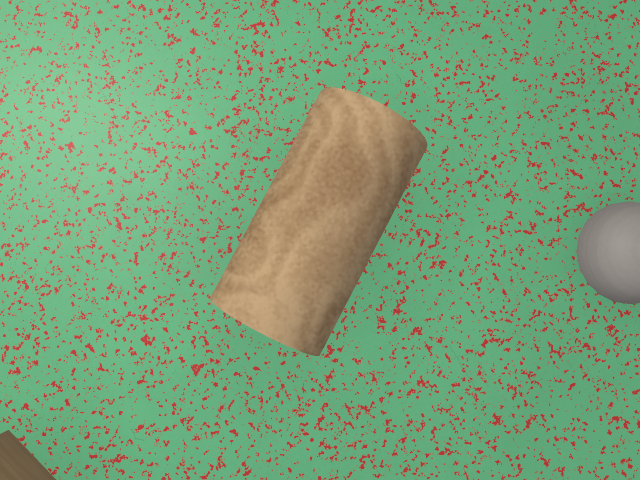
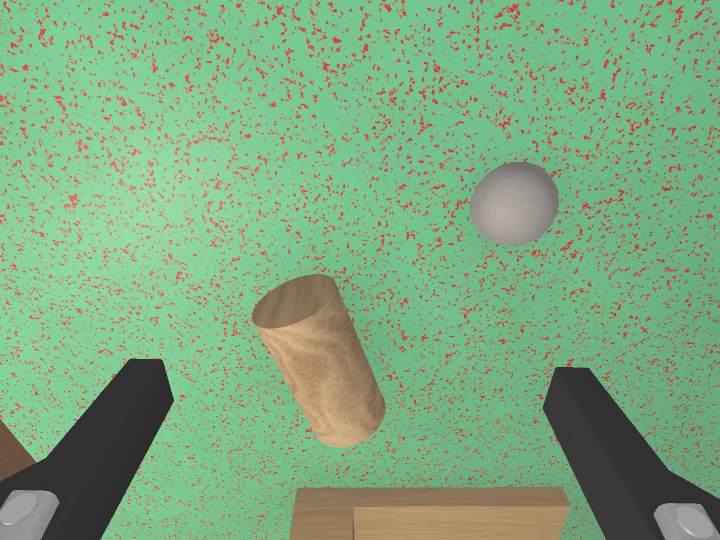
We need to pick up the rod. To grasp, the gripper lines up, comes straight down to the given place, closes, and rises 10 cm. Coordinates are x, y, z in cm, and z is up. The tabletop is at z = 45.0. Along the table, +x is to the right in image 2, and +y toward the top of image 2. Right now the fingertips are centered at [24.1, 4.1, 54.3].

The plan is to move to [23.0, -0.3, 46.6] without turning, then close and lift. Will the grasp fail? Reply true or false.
false

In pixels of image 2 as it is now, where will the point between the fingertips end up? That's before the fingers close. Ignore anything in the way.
[334, 331]

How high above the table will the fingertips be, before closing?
1.6 cm

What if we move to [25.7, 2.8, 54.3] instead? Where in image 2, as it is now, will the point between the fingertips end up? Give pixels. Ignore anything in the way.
[421, 423]

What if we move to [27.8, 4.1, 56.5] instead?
[548, 466]

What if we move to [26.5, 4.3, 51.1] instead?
[437, 303]

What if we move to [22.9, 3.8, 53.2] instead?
[310, 361]
